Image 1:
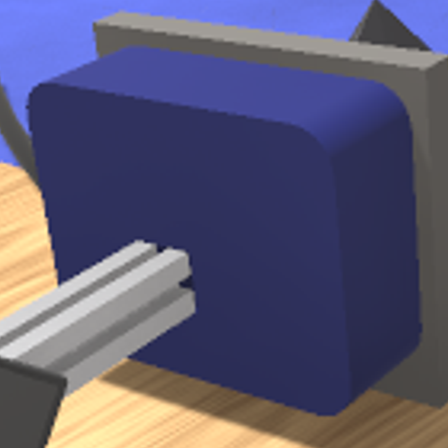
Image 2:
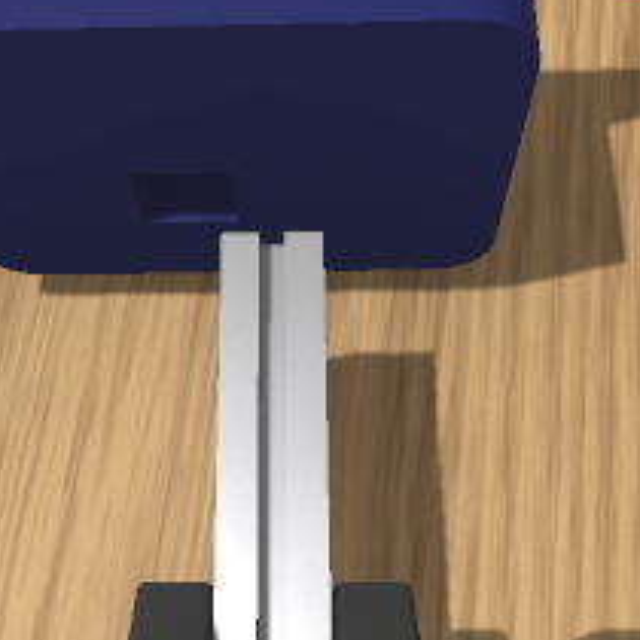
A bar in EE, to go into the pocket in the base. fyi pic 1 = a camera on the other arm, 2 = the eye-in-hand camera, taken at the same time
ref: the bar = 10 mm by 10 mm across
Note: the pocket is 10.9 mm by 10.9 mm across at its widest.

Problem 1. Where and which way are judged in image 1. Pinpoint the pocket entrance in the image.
(167, 276)
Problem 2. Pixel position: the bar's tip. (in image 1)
(166, 276)
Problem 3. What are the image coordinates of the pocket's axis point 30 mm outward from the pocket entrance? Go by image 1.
(38, 355)
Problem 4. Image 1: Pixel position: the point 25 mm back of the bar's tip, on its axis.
(52, 346)
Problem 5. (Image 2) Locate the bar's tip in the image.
(274, 255)
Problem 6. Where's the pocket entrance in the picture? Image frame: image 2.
(185, 198)
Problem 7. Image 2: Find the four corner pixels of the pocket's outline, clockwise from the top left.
(129, 174), (230, 172), (237, 221), (144, 222)
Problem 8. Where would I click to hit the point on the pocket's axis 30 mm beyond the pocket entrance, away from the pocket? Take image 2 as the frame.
(174, 456)
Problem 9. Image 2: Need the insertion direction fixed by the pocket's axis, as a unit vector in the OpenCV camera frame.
[0.01, -0.90, 0.44]
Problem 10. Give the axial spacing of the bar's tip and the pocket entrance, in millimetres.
11 mm
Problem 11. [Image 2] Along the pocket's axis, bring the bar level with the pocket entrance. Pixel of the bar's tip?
(275, 163)
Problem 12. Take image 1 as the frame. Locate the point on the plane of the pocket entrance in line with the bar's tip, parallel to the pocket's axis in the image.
(211, 249)
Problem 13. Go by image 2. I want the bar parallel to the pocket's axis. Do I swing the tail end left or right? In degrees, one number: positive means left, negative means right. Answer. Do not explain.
0
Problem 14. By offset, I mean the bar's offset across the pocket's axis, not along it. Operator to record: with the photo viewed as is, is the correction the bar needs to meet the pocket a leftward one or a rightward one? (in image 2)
Leftward
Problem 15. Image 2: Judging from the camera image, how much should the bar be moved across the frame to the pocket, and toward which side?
10 mm toward the left
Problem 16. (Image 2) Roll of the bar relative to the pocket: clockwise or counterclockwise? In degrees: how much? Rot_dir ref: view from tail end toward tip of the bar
0°
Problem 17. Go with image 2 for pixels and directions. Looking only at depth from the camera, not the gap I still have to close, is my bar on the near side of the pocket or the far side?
It's on the near side.
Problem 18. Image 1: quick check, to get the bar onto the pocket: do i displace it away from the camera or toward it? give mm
away from the camera, 13 mm
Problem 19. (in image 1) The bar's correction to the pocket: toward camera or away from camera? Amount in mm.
Away from camera, 13 mm.
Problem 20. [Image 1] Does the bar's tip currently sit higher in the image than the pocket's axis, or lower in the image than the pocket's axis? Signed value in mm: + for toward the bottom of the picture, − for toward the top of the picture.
0
